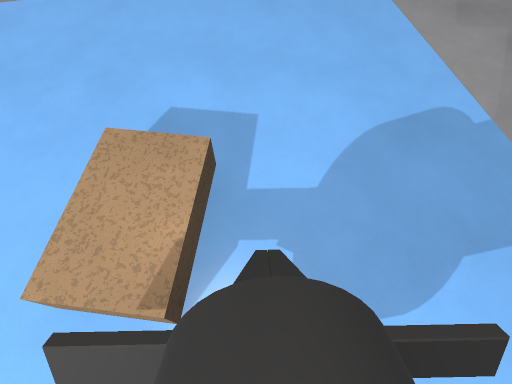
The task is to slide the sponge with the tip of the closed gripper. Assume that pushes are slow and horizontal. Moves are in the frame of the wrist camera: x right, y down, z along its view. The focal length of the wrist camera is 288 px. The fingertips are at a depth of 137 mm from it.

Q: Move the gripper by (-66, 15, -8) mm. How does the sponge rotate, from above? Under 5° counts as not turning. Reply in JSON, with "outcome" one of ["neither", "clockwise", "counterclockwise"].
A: {"outcome": "clockwise"}

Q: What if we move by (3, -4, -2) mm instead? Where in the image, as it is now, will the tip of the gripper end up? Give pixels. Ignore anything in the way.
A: (274, 250)

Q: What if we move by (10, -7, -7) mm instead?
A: (291, 246)

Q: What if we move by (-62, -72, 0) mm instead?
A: (136, 107)
